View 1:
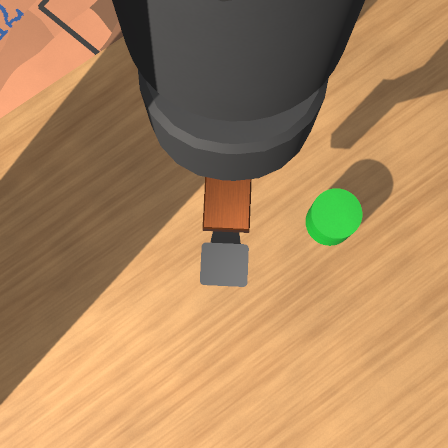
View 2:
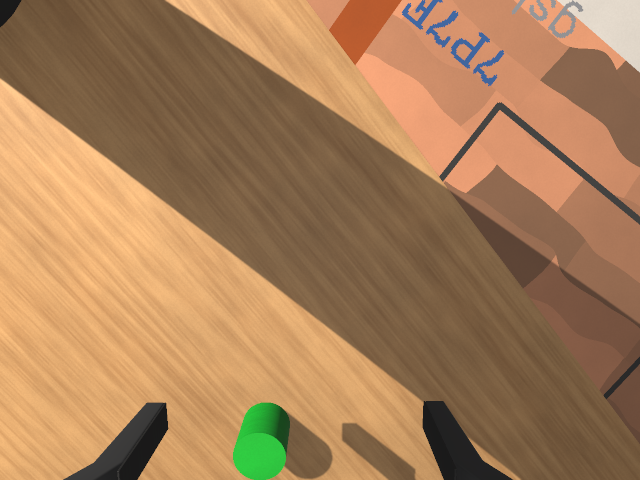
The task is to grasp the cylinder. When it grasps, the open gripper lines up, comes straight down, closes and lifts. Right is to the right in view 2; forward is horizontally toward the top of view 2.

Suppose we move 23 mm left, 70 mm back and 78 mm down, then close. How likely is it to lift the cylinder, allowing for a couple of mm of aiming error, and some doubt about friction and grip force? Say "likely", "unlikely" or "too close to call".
too close to call

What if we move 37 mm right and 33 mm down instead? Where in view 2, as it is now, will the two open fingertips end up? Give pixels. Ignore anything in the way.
[279, 371] and [486, 369]

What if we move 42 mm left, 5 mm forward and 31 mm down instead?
[100, 362] and [309, 361]
